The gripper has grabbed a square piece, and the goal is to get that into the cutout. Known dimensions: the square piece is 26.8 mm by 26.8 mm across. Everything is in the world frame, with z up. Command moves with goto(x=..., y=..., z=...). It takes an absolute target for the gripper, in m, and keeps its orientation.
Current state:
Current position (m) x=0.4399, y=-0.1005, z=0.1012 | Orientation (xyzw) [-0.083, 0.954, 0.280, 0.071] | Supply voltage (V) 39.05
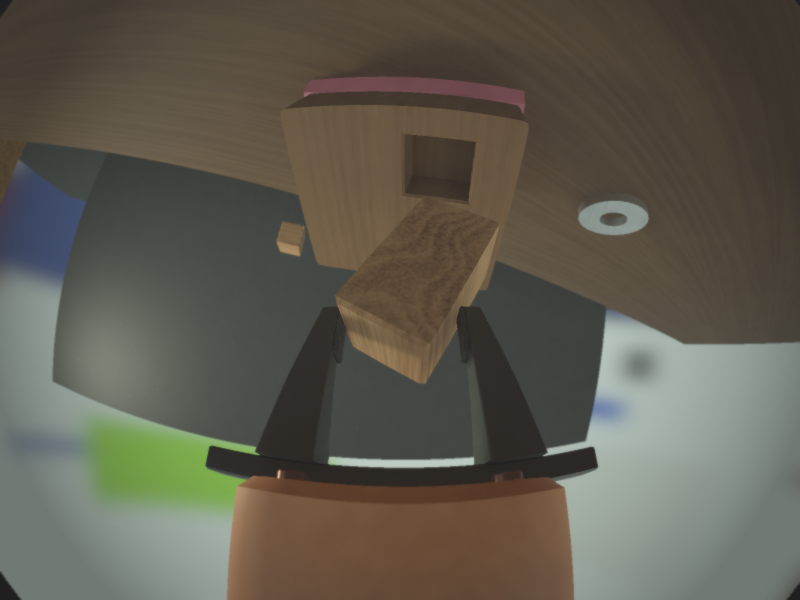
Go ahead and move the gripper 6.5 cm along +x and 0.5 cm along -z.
goto(x=0.5049, y=-0.1005, z=0.0962)
